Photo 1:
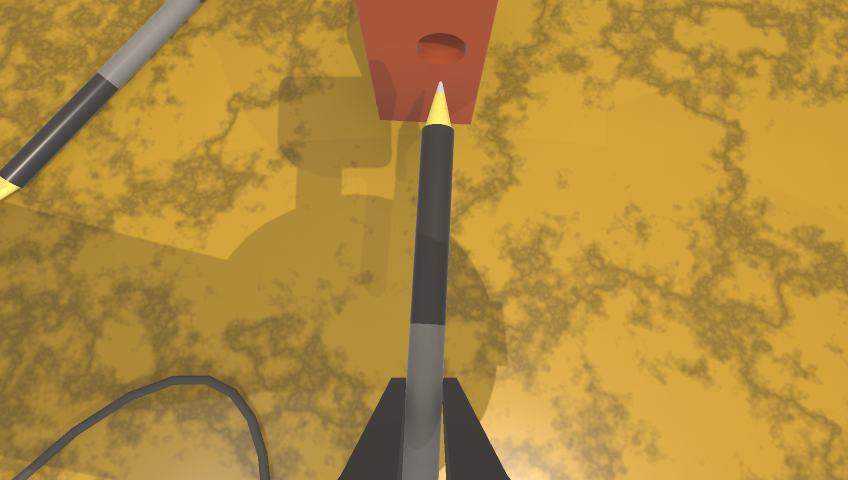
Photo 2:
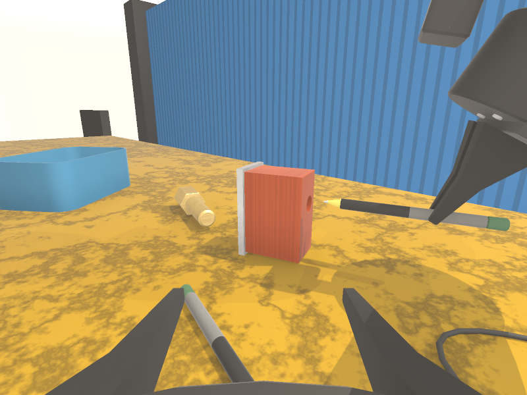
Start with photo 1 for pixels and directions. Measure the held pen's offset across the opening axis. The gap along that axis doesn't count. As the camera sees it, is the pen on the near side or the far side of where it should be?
the near side

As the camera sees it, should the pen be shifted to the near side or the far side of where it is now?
the far side
